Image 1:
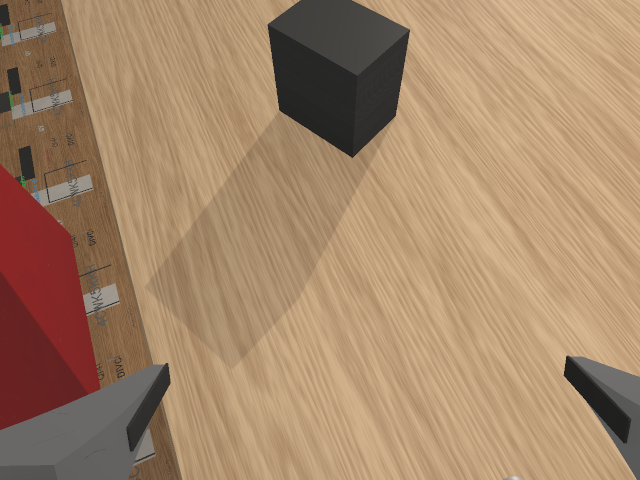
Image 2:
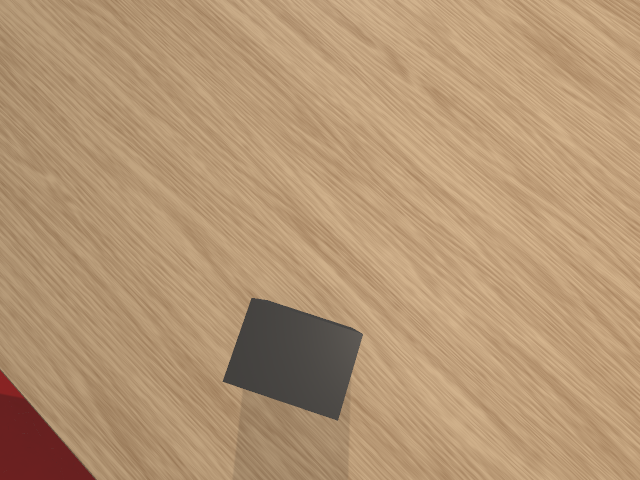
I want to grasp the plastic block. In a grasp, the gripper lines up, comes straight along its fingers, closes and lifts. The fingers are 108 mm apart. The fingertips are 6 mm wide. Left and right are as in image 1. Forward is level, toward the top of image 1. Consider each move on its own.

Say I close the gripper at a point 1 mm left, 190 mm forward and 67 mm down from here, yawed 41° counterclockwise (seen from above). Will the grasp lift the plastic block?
Yes

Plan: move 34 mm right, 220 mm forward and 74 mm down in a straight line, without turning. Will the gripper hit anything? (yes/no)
yes

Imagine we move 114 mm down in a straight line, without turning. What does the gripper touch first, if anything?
Nothing

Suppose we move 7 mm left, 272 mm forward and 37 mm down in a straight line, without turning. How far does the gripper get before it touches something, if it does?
All the way
